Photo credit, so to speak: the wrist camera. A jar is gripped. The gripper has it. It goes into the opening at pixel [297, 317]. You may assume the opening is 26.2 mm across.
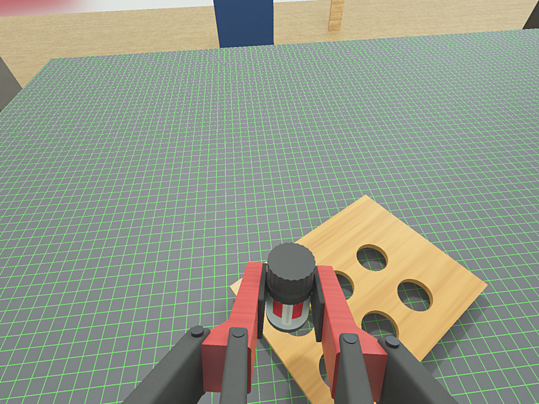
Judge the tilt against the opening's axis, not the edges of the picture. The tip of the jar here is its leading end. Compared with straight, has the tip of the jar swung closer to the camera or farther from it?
closer
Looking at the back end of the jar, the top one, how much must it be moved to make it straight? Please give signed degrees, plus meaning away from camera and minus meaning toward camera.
-9.6°
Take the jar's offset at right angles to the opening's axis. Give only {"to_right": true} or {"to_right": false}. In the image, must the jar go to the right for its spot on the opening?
{"to_right": true}
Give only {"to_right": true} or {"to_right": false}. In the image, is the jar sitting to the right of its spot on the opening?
{"to_right": false}
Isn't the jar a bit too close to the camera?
Yes
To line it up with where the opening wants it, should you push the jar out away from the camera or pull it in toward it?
Push out
